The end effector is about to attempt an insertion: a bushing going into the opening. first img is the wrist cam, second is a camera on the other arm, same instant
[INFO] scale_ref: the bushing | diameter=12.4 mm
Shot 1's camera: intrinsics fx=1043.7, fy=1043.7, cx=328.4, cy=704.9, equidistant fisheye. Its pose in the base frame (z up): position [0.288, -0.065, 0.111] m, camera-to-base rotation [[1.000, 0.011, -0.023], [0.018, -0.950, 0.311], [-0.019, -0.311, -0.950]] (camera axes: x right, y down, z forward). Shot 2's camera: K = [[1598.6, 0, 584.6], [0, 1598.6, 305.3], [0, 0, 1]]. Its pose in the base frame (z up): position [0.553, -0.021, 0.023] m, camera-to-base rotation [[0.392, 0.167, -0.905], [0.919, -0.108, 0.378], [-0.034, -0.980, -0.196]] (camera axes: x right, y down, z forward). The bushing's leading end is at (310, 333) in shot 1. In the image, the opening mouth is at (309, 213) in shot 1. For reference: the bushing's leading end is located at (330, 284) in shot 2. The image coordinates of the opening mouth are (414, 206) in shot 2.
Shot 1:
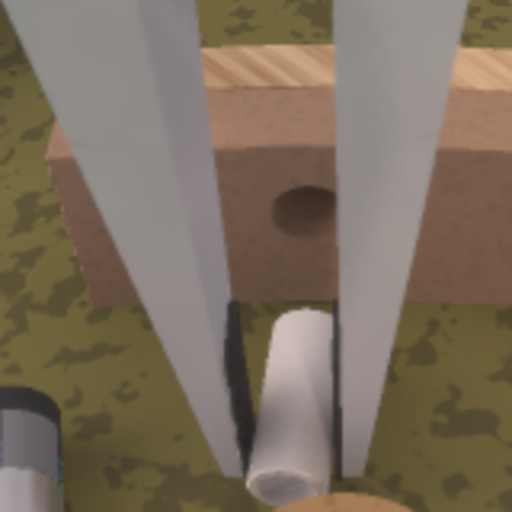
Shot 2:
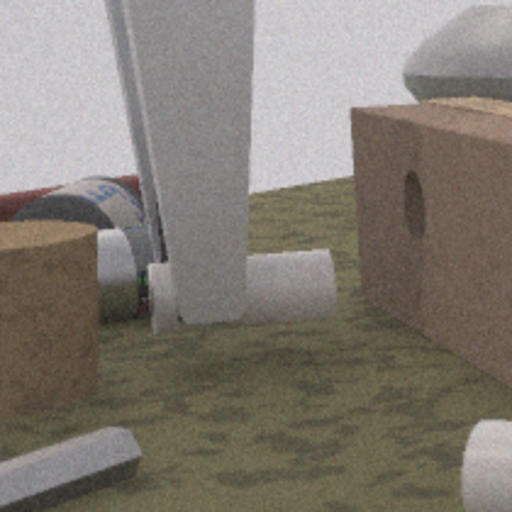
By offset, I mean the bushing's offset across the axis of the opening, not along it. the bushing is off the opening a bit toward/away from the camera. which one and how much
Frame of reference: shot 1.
away, 12 mm
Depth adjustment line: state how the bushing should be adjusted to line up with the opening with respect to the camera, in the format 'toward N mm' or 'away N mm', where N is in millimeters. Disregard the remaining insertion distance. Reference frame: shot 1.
toward 12 mm
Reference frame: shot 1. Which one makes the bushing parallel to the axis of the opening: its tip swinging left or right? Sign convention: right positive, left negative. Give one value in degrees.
-5
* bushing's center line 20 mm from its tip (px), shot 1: (295, 432)
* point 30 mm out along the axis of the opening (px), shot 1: (303, 353)
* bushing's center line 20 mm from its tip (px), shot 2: (214, 294)
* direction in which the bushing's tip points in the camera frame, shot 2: [0.95, -0.09, 0.29]
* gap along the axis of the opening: 16 mm
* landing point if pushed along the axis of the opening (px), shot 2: (418, 275)
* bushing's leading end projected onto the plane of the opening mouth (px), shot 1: (313, 262)
